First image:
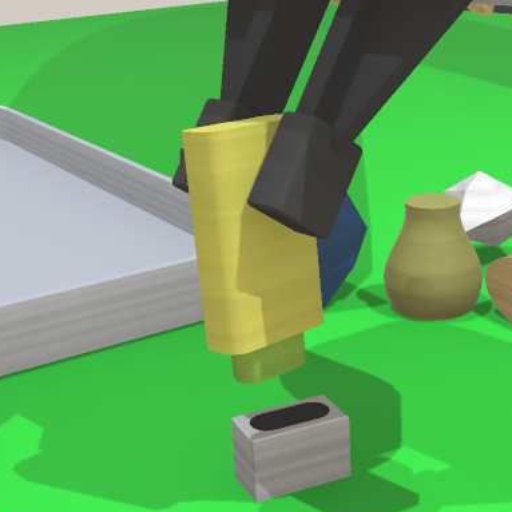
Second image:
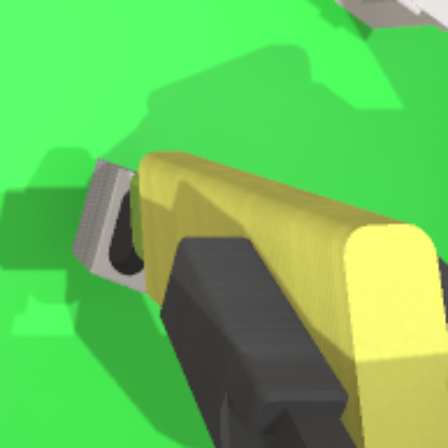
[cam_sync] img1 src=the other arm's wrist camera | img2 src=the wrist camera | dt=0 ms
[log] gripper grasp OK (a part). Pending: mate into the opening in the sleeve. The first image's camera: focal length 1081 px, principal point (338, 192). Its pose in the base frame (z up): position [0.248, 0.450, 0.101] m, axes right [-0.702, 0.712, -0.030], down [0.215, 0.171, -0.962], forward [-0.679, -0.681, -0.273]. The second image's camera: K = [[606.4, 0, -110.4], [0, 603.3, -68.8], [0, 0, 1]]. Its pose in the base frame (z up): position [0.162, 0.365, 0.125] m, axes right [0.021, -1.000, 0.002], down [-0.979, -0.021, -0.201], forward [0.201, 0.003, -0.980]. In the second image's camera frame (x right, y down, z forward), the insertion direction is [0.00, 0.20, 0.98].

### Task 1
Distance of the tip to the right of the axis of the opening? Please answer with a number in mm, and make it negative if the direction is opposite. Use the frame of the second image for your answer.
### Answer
-1.7
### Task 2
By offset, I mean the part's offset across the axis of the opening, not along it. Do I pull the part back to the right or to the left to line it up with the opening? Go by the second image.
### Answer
right
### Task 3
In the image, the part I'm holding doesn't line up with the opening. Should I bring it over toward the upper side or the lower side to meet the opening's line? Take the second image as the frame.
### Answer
lower
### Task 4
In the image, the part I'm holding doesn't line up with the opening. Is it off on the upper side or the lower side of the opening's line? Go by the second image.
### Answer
upper
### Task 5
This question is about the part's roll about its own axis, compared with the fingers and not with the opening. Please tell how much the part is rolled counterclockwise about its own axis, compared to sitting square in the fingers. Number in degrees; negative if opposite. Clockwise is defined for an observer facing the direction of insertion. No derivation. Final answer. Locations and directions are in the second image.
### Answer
0
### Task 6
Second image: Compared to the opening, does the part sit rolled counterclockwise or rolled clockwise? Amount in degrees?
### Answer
counterclockwise, 20°
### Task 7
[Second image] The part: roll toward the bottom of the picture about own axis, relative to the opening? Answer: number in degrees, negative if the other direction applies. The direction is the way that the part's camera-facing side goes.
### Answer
20
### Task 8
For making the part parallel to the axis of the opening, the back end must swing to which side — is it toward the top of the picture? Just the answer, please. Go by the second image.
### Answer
yes
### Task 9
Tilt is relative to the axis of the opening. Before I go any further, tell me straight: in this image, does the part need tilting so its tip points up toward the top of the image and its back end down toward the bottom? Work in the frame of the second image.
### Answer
No
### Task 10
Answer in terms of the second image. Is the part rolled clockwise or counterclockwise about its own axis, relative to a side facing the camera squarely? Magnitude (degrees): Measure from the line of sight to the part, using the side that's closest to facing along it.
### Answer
counterclockwise, 28°
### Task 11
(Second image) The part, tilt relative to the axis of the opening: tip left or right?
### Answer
left
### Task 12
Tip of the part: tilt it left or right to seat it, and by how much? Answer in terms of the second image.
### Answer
Right by 7°
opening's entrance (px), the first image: (290, 416)
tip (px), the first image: (270, 370)
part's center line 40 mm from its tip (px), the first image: (246, 134)
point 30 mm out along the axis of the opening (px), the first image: (282, 253)
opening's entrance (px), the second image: (134, 230)
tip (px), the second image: (148, 213)
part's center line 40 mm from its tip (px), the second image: (383, 342)
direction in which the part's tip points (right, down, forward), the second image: [-0.12, 0.16, 0.98]
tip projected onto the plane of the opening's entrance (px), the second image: (121, 197)
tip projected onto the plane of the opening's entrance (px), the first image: (273, 430)
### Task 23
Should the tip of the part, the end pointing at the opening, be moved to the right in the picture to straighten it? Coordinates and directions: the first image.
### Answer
No
